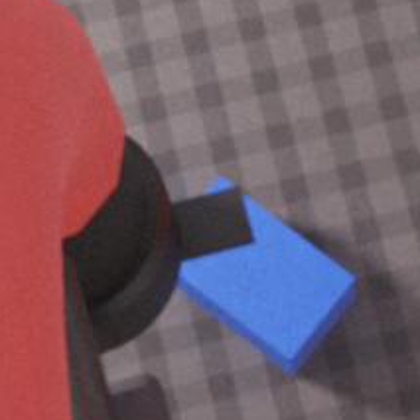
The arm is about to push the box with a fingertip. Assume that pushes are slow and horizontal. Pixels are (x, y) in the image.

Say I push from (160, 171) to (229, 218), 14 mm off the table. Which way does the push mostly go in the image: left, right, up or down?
right

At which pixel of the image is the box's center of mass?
(256, 277)

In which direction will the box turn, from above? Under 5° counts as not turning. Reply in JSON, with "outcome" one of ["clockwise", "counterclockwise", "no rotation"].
{"outcome": "clockwise"}
